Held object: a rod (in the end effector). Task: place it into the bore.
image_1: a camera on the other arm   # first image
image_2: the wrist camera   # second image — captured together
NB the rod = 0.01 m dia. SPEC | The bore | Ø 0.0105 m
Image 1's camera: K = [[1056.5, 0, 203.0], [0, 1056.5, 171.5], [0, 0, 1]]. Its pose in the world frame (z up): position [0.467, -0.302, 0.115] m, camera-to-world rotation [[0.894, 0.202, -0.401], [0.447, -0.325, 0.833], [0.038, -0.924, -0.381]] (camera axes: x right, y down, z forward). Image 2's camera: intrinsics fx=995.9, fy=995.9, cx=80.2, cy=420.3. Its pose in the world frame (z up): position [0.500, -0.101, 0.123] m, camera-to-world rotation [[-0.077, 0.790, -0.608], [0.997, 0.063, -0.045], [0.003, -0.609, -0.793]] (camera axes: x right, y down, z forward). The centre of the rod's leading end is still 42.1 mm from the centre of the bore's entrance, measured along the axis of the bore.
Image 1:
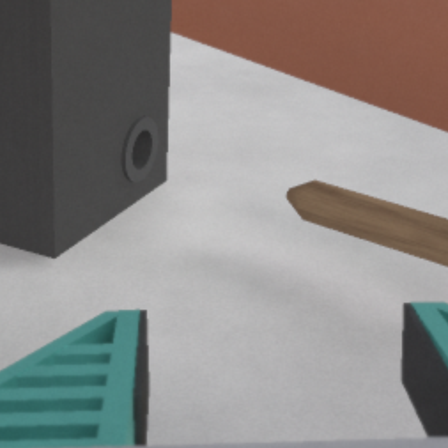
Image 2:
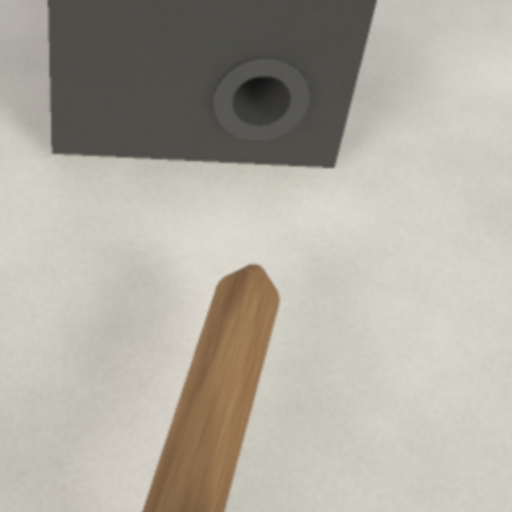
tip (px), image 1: (290,194)
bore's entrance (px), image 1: (142,149)
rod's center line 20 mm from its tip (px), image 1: (361,216)
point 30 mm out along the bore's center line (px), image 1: (248,173)
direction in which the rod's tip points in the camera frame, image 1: [-0.77, -0.24, 0.59]
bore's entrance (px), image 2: (261,101)
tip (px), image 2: (254,271)
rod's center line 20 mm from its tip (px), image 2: (228,360)
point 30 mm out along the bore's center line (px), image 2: (267,211)
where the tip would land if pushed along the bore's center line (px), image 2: (247,110)
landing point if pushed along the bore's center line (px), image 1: (138,159)
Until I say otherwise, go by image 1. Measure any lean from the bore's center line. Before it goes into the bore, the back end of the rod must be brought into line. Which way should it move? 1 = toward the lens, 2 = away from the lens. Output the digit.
2
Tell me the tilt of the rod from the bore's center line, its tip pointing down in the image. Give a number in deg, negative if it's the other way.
-4
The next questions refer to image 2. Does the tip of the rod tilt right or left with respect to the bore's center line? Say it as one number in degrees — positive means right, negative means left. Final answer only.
12
